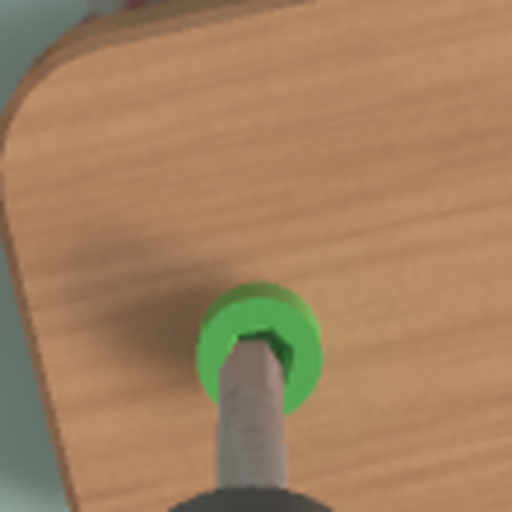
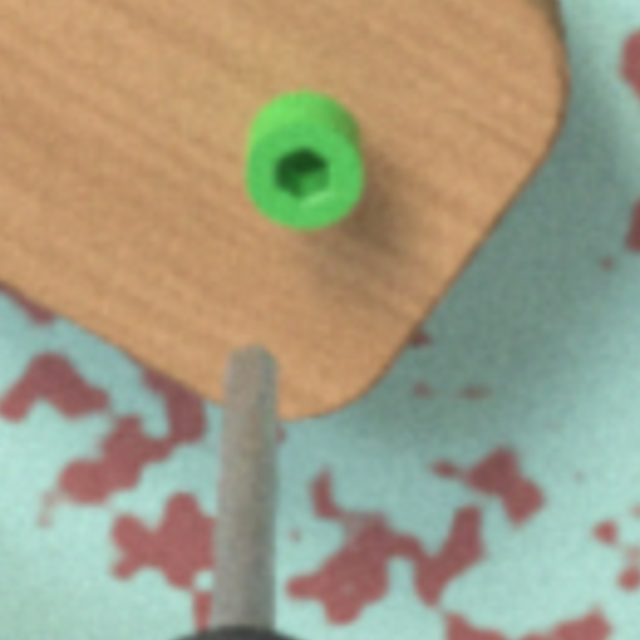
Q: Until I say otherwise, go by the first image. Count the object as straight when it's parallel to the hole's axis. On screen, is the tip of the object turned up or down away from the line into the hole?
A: up
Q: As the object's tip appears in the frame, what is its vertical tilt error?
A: Tip tilted up
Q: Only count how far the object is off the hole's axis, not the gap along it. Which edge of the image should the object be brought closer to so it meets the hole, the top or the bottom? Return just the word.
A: bottom
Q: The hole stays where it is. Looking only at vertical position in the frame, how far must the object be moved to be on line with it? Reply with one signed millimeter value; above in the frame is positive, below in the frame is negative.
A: -4.6 mm
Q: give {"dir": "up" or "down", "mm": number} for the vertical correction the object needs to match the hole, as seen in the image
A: {"dir": "down", "mm": 4.6}
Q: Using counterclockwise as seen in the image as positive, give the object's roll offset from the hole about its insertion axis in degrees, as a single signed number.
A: -13
